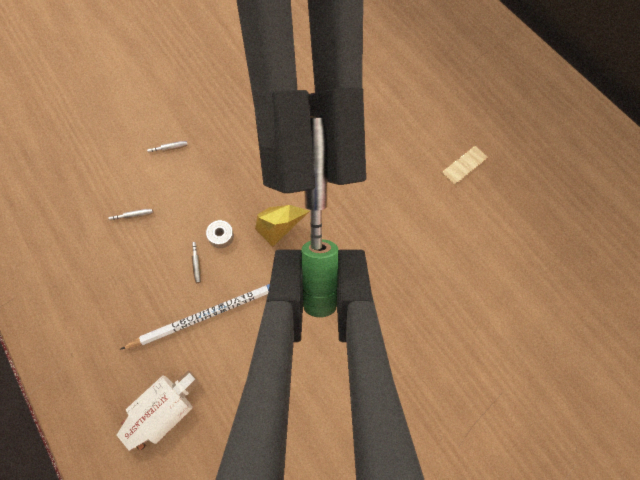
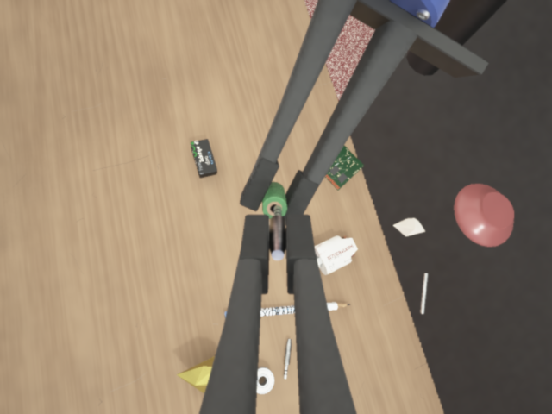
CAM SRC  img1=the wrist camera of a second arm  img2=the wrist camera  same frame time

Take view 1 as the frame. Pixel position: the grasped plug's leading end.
[316, 248]
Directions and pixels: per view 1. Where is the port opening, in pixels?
[319, 247]
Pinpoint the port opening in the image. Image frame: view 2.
[274, 208]
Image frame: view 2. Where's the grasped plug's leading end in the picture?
[277, 208]
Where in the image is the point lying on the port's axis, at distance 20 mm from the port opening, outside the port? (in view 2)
[275, 226]
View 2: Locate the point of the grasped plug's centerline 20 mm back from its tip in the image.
[277, 228]
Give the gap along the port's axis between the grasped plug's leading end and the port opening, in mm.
0.2
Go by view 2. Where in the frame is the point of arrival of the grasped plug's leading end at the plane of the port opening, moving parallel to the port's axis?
[277, 208]
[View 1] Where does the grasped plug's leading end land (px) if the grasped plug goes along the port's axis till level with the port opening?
[316, 248]
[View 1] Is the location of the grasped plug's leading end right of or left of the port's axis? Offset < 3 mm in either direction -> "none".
none
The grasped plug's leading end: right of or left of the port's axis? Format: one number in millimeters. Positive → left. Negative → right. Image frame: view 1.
1.2
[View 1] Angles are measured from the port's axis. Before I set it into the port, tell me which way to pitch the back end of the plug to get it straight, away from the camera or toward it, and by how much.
Toward the camera by 4°
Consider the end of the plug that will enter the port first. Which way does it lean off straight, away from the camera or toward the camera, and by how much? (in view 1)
Toward the camera, 4°
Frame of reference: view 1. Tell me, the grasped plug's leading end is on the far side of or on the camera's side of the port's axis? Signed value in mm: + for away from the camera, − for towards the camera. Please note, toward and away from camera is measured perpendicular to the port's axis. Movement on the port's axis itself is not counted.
-0.9
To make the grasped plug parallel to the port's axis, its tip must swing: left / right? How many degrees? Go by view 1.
0°
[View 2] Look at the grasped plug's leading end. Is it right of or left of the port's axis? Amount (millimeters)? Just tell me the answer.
1.5 mm right
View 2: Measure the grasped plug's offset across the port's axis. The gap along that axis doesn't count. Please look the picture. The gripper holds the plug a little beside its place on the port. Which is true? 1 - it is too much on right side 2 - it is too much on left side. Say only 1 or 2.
1
